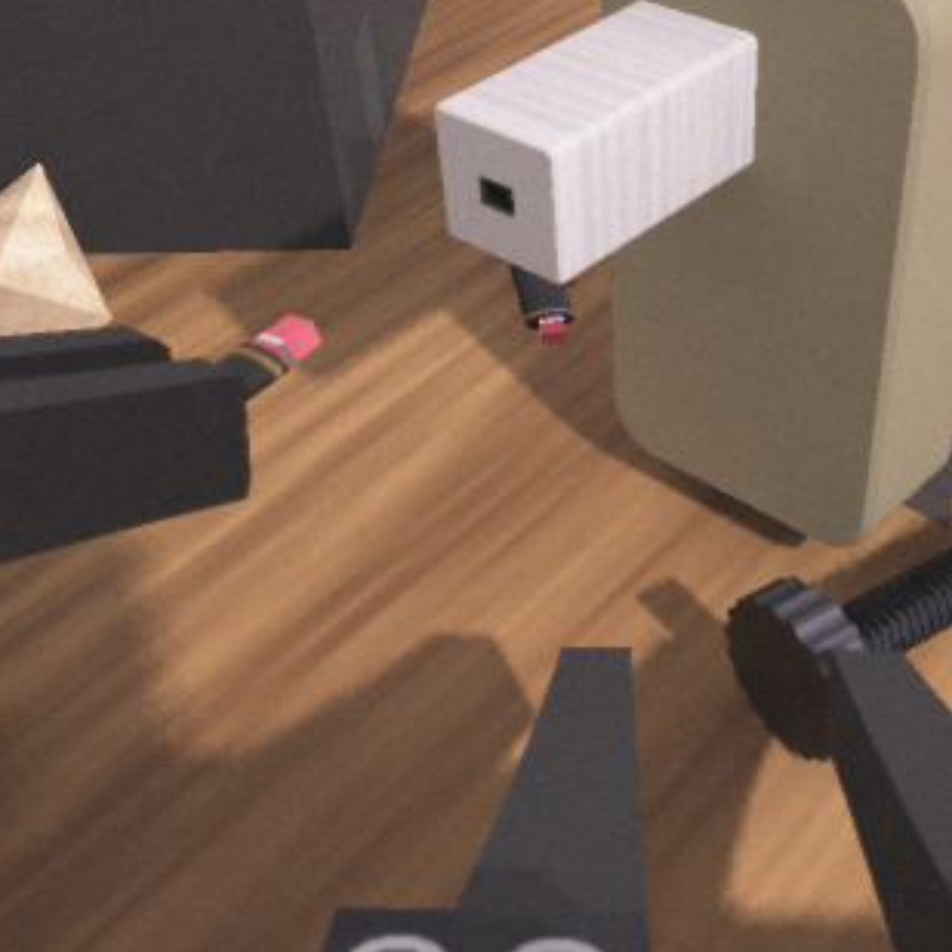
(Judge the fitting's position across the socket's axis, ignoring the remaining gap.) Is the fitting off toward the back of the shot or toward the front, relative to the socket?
Toward the back

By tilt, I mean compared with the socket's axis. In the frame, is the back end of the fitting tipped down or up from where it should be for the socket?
down

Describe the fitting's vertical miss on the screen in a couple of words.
Too far down
